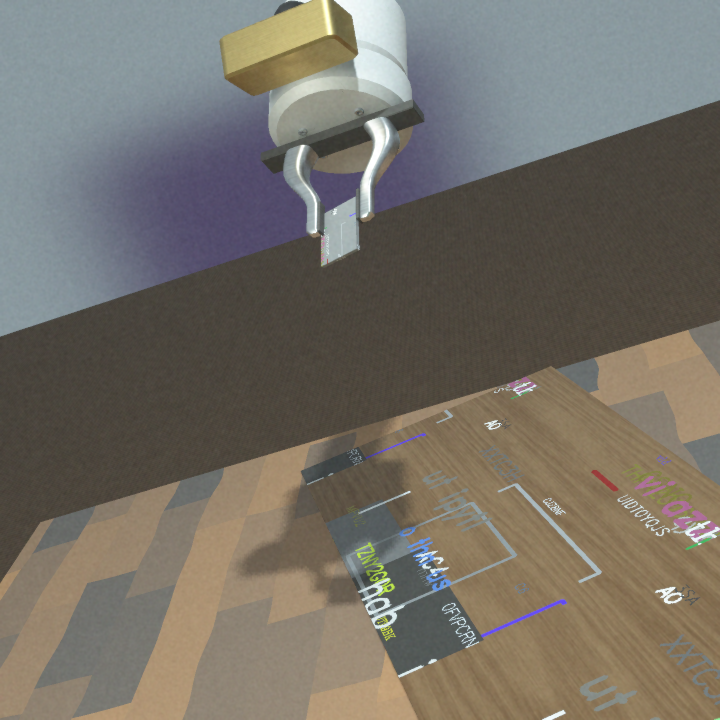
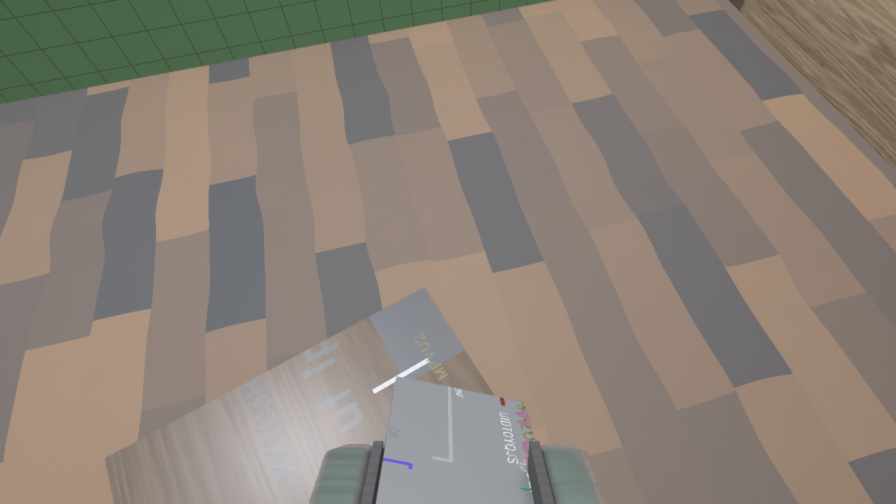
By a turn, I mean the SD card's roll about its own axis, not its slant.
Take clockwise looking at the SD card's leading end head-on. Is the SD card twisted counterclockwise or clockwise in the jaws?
counterclockwise
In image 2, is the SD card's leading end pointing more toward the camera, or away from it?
away
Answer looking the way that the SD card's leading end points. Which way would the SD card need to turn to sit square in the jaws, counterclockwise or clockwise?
counterclockwise
